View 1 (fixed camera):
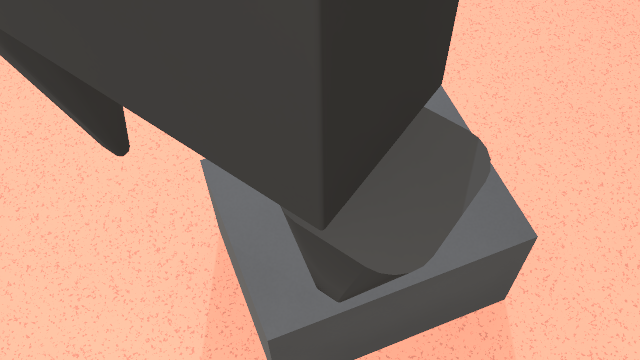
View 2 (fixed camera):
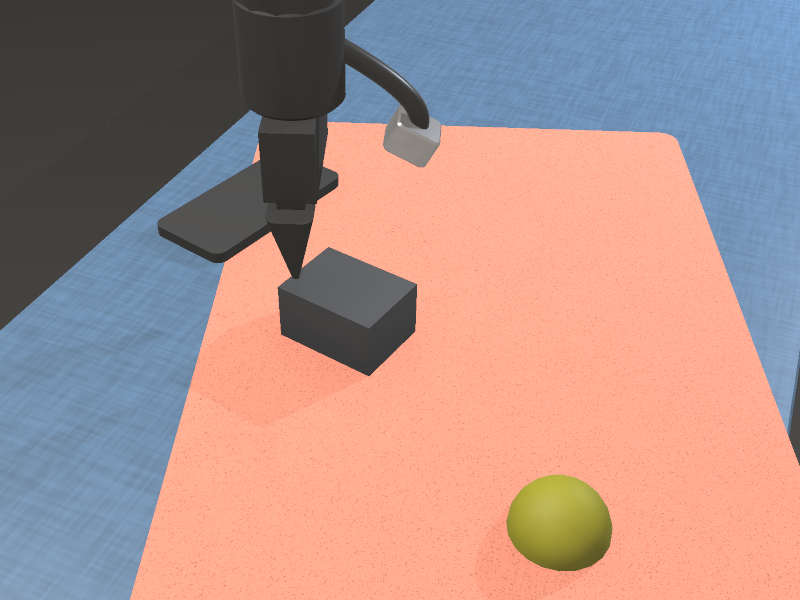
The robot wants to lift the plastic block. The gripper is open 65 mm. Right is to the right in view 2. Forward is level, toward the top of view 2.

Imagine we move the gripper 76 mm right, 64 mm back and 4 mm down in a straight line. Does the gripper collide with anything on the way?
No
